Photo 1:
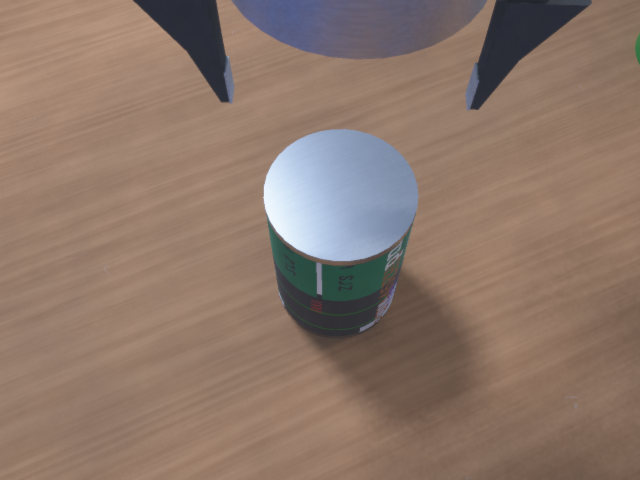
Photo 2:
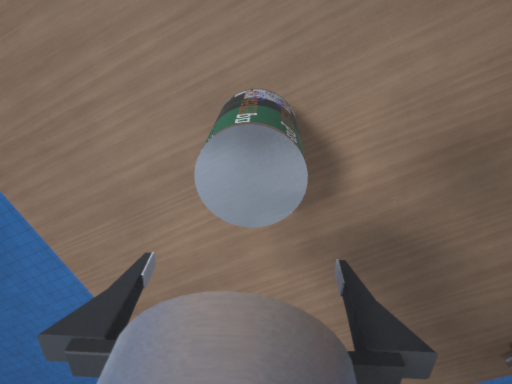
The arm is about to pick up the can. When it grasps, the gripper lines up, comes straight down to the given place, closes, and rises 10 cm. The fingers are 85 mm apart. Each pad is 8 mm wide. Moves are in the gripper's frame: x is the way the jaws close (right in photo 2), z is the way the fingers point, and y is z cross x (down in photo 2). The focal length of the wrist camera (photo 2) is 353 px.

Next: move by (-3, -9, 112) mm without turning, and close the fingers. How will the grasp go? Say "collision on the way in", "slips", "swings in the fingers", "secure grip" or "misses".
secure grip

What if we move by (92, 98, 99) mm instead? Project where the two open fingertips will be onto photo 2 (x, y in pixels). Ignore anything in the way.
(311, 281) and (413, 286)

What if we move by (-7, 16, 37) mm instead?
(164, 239) and (308, 245)

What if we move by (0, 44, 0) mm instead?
(164, 324) and (325, 332)
